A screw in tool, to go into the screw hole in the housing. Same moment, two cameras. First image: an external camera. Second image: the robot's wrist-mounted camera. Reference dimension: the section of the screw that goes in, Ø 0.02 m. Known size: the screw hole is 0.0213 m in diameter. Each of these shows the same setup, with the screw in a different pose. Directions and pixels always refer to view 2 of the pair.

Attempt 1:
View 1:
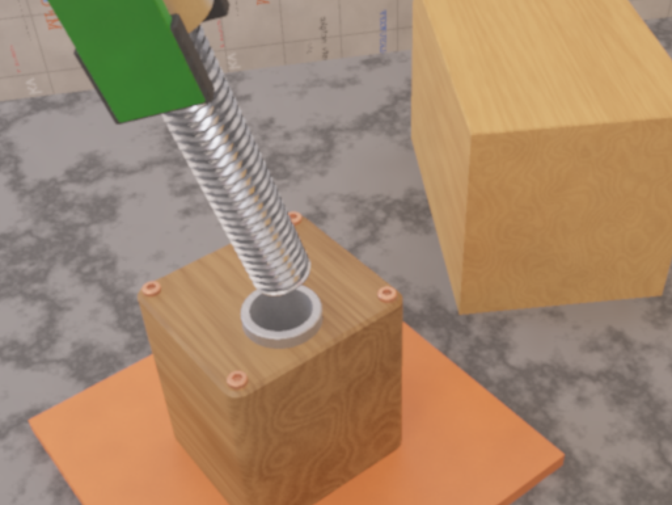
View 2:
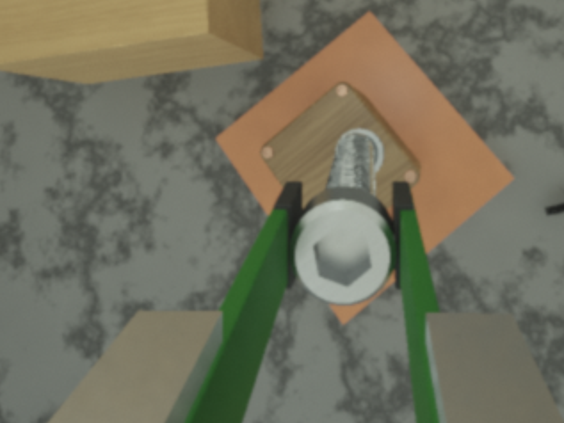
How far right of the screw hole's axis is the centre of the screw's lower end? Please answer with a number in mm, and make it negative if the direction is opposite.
0
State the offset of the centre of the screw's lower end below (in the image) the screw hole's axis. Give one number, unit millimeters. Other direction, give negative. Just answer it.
-2
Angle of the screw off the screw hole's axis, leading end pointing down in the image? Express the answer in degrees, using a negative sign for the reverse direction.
-13.8
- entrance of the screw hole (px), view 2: [359, 153]

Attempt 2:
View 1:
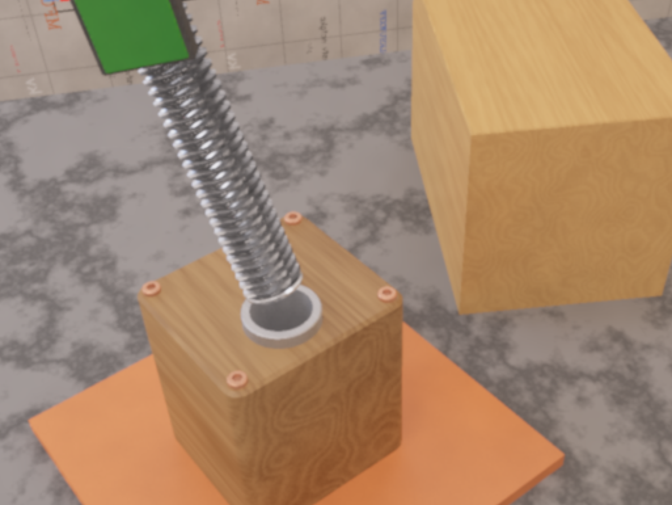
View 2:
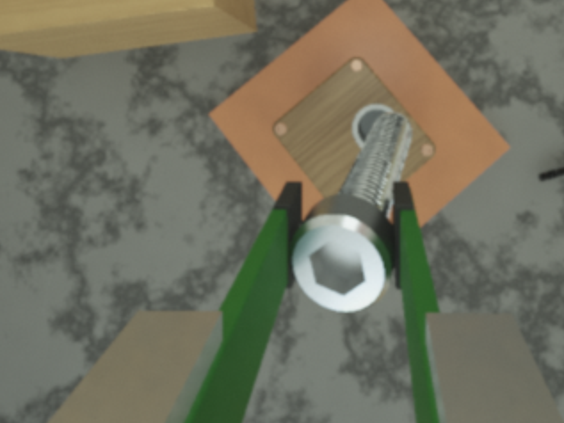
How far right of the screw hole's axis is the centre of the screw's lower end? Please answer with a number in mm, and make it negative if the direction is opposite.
8
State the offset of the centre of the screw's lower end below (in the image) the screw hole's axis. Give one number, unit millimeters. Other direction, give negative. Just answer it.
0
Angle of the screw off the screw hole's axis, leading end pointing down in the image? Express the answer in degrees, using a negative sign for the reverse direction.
-17.8
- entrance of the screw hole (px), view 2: [376, 128]

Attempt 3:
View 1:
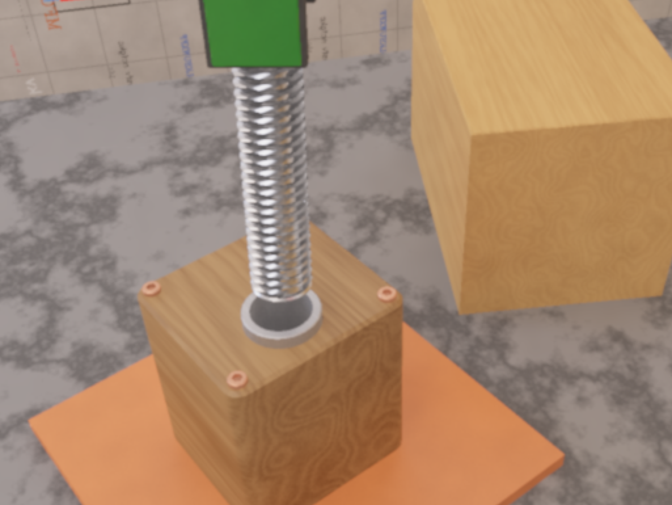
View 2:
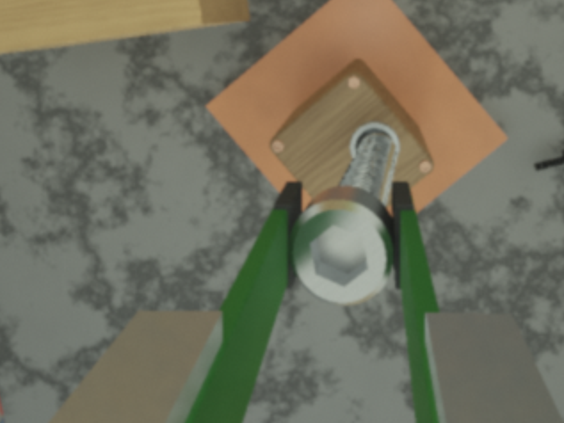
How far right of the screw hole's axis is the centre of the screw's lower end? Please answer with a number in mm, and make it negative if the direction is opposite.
2
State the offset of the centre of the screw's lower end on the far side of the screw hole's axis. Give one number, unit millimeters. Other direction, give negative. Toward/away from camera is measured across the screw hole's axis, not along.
-1
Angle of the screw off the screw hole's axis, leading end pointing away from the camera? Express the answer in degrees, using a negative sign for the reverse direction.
1.5
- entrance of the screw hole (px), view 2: [374, 147]

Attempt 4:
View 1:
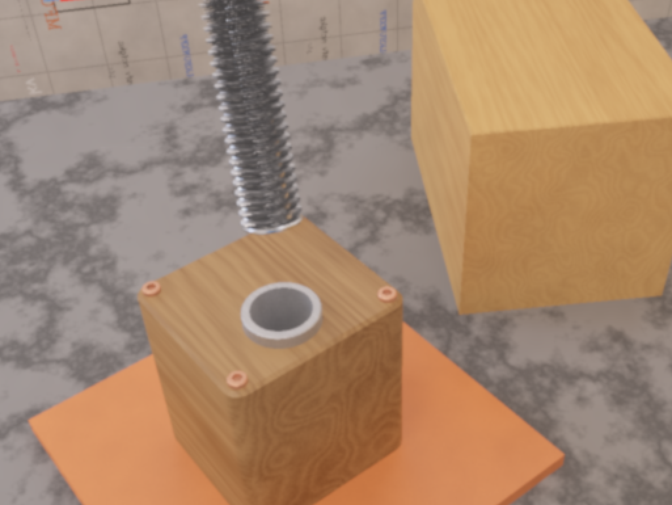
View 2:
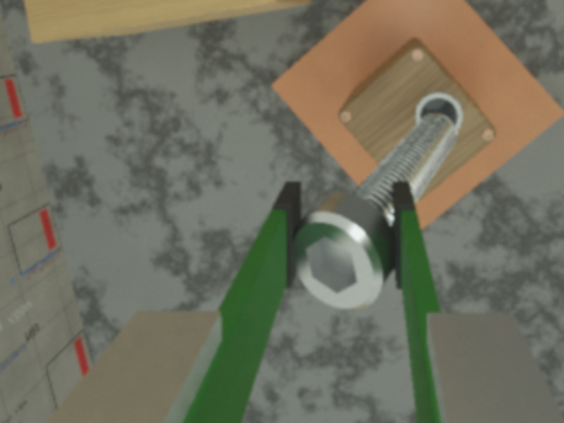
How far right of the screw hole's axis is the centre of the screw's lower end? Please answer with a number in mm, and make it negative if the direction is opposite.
-3
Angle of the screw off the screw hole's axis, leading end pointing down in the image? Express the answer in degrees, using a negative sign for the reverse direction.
-7.2
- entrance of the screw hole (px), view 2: [438, 116]
